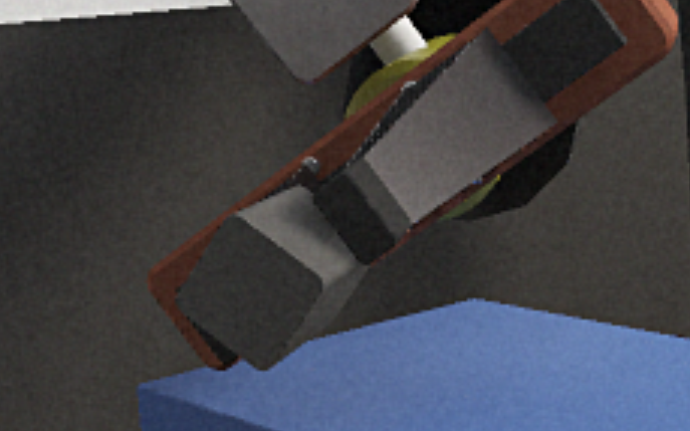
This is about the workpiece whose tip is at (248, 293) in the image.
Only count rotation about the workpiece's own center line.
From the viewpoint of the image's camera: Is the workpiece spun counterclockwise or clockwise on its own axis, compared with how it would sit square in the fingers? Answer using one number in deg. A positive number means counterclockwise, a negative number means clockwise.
+19

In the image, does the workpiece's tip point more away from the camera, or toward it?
Toward
